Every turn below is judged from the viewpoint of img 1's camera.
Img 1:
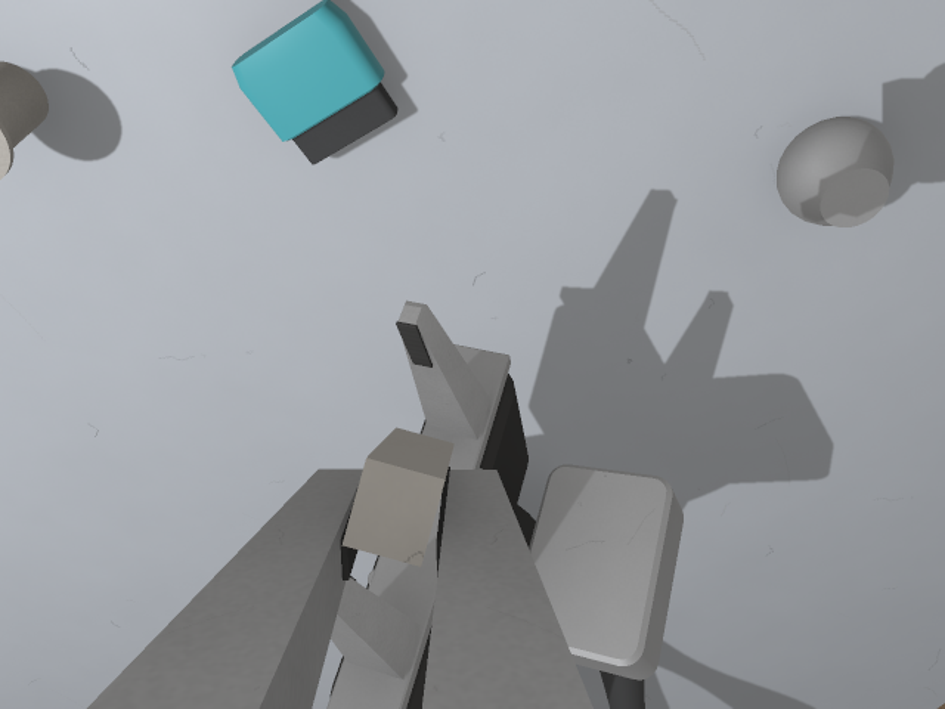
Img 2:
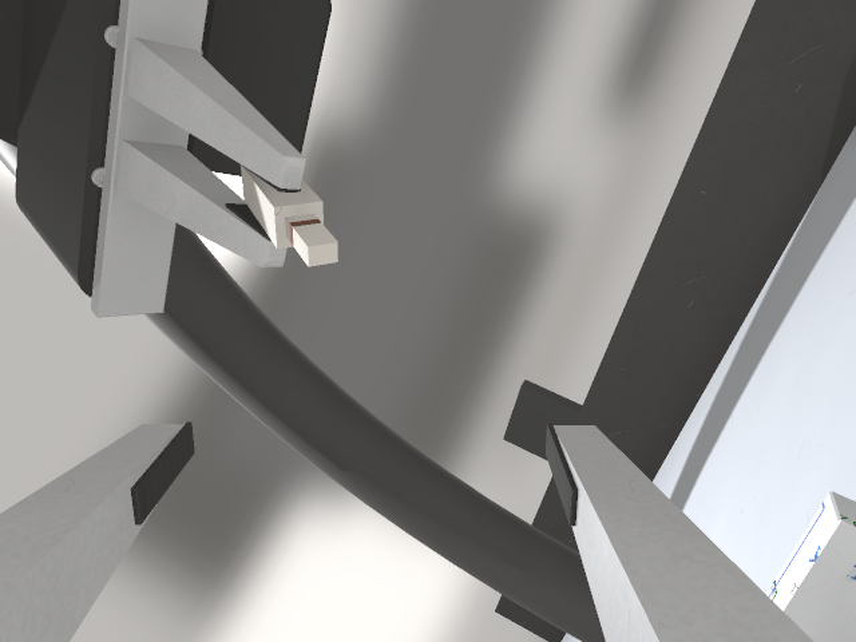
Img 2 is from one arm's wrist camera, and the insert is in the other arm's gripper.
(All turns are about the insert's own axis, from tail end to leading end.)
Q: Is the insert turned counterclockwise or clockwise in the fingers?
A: Clockwise
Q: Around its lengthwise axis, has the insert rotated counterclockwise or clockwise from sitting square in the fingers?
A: Clockwise
